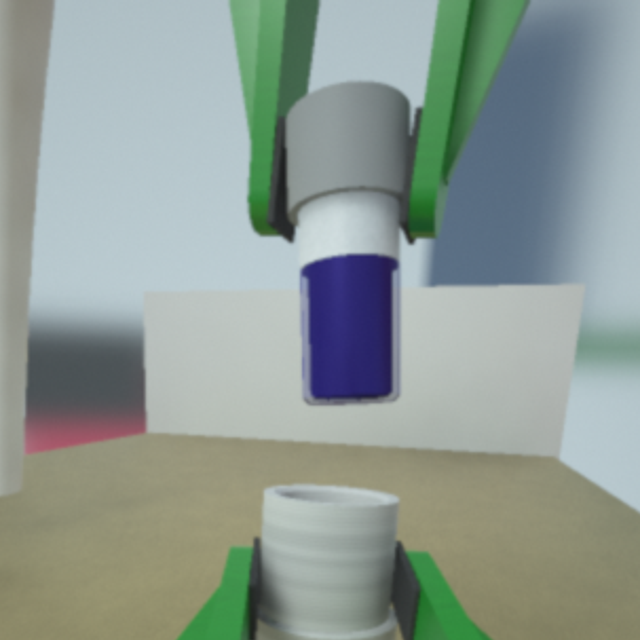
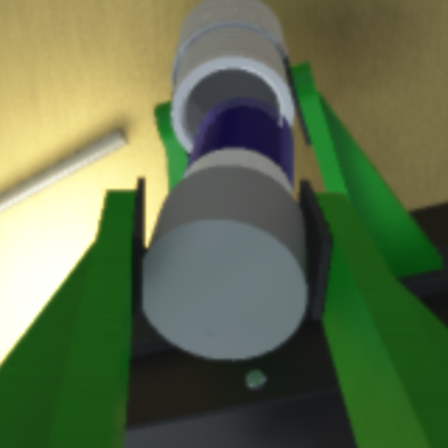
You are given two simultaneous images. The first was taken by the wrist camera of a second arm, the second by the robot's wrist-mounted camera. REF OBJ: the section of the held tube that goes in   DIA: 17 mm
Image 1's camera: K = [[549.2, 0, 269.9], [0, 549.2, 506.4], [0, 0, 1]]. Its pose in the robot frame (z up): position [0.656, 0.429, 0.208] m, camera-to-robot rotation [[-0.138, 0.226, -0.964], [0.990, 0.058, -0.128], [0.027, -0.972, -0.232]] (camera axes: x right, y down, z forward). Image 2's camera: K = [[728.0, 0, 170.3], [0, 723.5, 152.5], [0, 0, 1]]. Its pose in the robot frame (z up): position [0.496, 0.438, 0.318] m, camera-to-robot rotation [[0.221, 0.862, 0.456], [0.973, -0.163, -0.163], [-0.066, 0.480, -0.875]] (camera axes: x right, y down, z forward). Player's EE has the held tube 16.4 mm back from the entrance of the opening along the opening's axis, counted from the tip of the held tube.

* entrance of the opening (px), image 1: [331, 494]
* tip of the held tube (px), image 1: [351, 403]
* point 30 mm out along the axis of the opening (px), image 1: [342, 321]
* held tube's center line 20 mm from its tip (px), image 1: [349, 285]
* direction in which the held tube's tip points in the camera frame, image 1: [0.03, 0.99, 0.14]
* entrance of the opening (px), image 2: [232, 115]
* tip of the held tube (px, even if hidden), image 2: [244, 140]
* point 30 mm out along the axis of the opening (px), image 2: [233, 183]
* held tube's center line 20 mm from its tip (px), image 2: [236, 192]
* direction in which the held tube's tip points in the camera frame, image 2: [0.15, -0.41, 0.90]
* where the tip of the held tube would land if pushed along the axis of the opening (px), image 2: [242, 107]
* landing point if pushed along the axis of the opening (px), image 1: [344, 494]

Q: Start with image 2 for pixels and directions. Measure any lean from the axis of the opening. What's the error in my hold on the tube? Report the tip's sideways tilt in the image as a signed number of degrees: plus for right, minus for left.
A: 5°

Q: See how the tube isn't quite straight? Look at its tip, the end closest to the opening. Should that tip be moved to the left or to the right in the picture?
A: Left

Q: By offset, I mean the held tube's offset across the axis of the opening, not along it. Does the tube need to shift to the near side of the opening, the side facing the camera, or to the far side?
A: far

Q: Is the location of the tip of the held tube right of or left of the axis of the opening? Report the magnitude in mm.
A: 2.2 mm right

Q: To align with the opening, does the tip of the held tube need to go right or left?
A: left
